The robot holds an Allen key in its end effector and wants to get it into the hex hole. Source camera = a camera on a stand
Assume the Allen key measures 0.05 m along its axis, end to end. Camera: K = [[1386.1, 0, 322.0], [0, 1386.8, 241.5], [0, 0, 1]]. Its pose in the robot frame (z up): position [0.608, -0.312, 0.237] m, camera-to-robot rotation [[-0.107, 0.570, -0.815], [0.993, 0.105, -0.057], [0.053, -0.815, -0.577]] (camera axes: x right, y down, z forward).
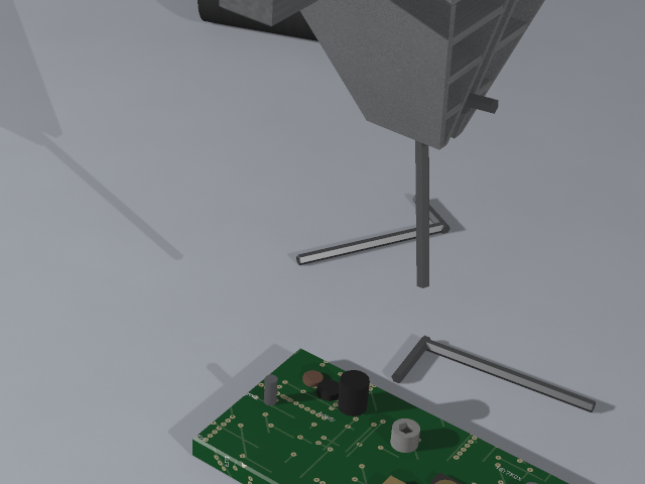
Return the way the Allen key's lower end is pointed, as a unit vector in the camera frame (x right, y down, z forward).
[0.04, 0.85, 0.53]

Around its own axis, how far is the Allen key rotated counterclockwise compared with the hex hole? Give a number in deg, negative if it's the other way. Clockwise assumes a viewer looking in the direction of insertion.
0

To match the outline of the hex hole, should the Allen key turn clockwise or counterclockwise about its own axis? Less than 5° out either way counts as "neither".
neither

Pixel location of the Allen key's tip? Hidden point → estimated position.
[423, 284]

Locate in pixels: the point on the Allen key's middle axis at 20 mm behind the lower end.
[422, 206]

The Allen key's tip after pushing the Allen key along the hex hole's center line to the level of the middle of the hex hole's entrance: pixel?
[406, 427]

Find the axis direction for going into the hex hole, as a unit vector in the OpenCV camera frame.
[-0.05, 0.82, 0.58]

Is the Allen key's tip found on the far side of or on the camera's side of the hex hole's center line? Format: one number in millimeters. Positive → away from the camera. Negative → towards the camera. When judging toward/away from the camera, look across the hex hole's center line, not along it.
+0.1

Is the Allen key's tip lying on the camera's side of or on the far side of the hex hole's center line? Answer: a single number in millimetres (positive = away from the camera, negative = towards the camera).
+0.1

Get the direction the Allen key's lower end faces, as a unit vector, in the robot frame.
[0.05, 0.10, -0.99]

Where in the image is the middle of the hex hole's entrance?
[406, 428]

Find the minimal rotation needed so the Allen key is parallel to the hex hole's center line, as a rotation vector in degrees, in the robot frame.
[-6, 3, 0]

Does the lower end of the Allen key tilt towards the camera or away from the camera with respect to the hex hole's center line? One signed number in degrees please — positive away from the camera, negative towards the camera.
-2

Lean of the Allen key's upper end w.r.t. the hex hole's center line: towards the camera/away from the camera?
away

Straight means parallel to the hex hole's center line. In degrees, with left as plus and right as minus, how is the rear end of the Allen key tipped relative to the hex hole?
+6°

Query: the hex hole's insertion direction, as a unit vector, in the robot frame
[0.00, 0.00, -1.00]

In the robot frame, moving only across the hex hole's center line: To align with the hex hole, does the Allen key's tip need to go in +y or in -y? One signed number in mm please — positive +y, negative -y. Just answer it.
0.0

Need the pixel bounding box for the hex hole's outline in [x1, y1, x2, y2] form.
[398, 422, 413, 433]
